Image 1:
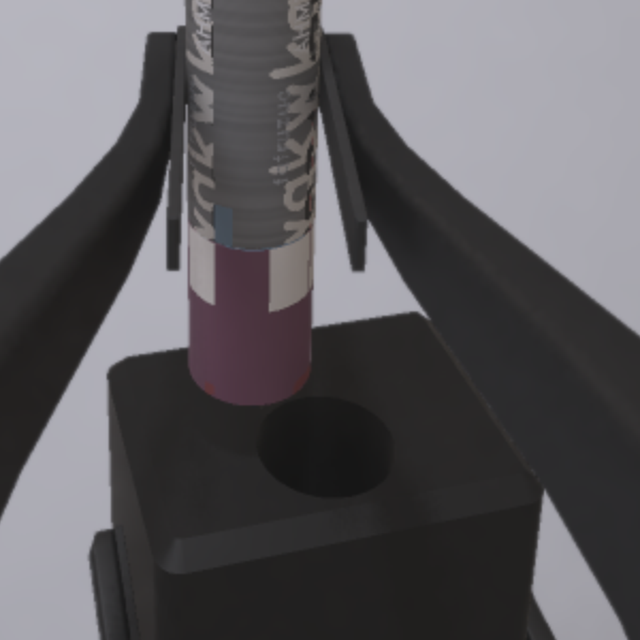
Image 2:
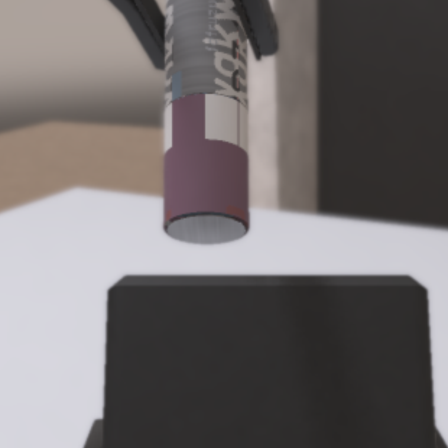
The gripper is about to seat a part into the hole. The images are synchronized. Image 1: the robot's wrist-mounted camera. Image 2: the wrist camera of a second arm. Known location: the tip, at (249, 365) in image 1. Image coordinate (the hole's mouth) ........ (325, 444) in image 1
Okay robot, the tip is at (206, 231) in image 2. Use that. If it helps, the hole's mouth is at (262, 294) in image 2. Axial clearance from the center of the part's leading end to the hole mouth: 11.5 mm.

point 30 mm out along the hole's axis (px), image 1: (335, 229)
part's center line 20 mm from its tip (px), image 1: (251, 218)
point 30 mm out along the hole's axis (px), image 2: (261, 121)
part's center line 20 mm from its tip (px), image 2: (206, 119)
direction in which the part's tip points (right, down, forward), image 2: [0.01, 0.98, -0.21]
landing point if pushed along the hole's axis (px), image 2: (205, 298)
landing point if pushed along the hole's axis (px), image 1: (248, 444)

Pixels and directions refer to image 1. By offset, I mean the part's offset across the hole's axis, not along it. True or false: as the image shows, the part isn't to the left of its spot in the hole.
False

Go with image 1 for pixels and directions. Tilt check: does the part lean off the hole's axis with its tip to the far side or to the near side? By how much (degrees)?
0 degrees

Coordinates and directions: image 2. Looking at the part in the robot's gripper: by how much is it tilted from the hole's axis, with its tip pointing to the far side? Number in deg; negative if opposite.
0
